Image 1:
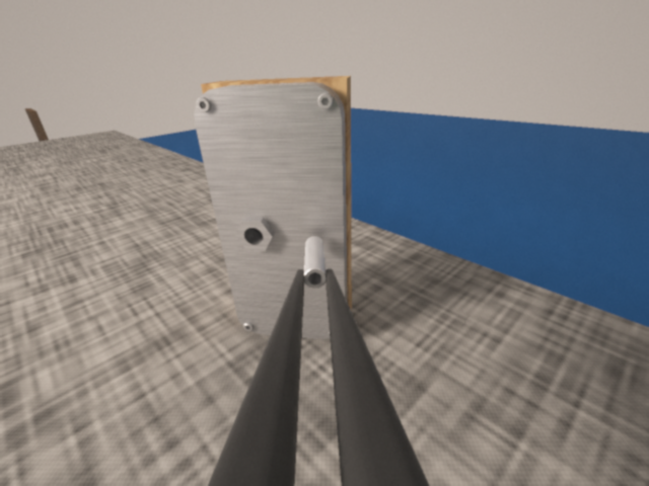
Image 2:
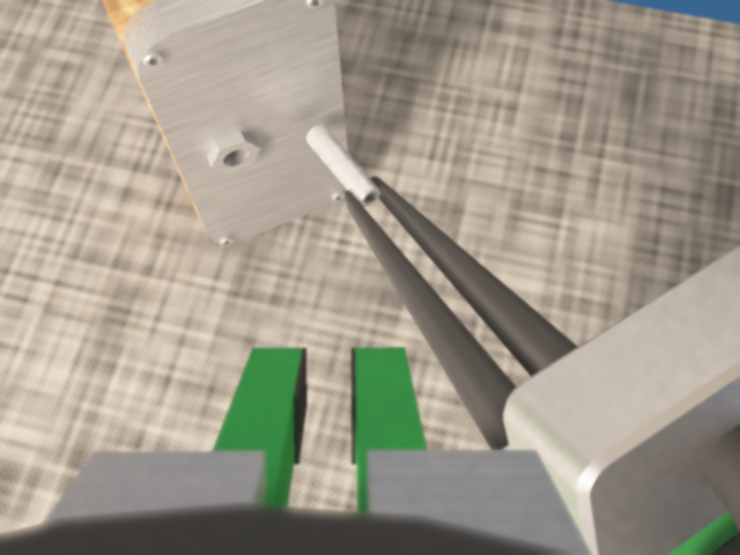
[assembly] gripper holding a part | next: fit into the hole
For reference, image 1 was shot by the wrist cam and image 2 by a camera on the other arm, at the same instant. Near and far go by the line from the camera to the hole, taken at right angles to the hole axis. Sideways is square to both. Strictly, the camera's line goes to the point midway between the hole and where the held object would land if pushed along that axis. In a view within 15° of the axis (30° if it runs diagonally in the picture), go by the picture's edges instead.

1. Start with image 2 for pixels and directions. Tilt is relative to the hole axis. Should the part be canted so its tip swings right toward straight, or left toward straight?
Right

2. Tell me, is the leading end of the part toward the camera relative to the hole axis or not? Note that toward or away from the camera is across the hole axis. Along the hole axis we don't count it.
no

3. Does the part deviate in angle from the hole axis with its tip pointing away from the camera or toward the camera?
away

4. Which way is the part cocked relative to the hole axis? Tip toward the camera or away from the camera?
away

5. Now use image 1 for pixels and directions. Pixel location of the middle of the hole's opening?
(253, 236)

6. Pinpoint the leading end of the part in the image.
(314, 244)

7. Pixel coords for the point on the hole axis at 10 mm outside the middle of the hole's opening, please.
(245, 247)

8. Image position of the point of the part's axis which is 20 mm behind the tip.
(314, 264)

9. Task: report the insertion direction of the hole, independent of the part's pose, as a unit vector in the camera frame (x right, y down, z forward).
[0.14, -0.48, 0.86]

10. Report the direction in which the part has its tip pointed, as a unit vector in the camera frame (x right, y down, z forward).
[-0.03, -0.36, 0.93]

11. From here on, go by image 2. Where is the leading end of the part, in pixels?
(316, 134)

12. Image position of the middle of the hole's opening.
(236, 158)

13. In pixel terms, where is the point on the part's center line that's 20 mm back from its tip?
(350, 174)

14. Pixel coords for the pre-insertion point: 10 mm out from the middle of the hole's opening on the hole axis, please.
(247, 183)

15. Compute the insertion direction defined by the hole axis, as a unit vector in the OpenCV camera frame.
[-0.40, -0.84, 0.37]

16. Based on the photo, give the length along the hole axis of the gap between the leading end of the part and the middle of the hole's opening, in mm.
1.0

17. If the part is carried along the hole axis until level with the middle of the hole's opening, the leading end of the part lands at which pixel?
(315, 132)

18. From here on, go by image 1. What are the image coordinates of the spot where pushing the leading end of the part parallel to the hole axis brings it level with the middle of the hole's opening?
(315, 243)
